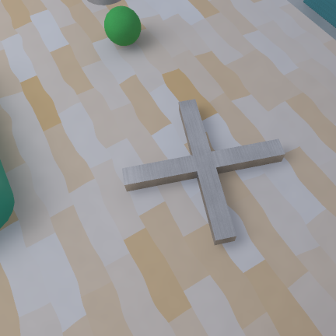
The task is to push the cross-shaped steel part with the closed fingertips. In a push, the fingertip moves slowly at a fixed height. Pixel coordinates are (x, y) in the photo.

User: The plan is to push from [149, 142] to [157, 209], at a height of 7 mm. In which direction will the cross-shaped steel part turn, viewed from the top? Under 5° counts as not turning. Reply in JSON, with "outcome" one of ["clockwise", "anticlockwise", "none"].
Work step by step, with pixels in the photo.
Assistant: In the photo, it goes mostly down.
The center of mass is at [203, 164].
The push's line passes left of the center of mass.
Pushing down, left of the center of mass, turns it counterclockwise.
Answer: {"outcome": "anticlockwise"}
